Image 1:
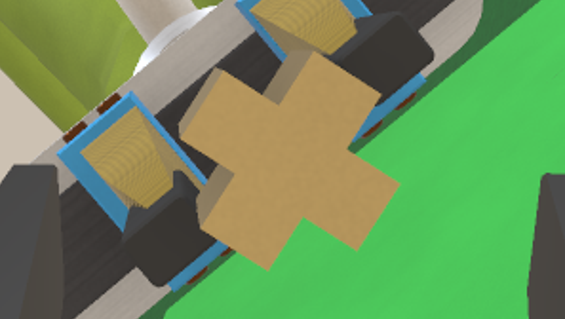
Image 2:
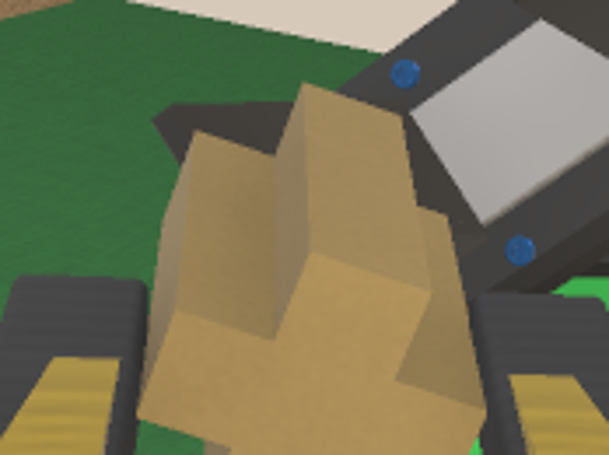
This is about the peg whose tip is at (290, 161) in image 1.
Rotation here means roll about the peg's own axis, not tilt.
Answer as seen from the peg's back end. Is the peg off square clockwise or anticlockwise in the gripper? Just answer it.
clockwise
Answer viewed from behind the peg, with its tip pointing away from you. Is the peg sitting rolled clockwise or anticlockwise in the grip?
clockwise
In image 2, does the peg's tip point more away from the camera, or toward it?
away
